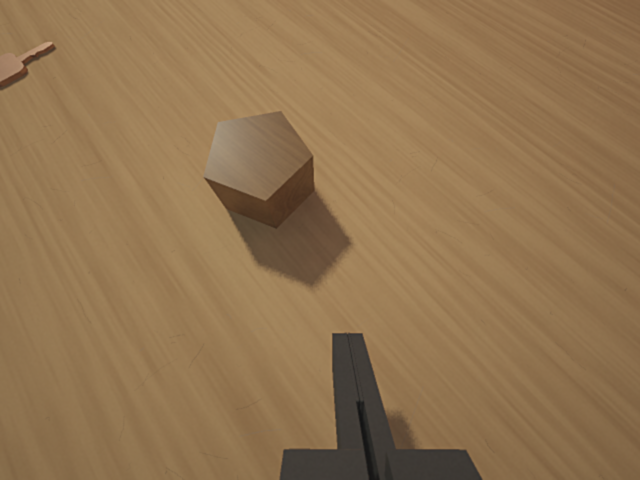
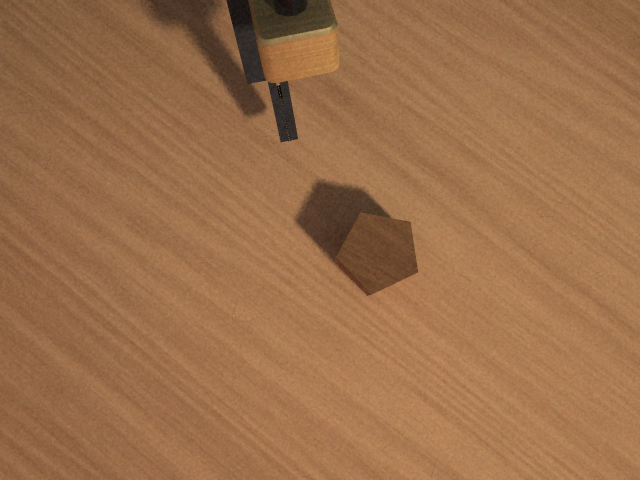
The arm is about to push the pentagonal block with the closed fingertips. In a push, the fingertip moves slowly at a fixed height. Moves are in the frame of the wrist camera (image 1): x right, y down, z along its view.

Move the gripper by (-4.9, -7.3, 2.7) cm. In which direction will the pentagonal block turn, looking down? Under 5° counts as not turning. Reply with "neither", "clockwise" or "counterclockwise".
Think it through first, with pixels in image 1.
The push goes from (346, 348) to (237, 170).
In image 1, it goes mostly up.
The center of mass is at (262, 171). Projected to the push's height, it's at (259, 159).
The push's line passes left of the center of mass.
Pushing up, left of the center of mass, turns it clockwise.
Answer: clockwise

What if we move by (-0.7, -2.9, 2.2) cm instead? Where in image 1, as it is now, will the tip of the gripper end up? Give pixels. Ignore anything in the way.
(326, 264)
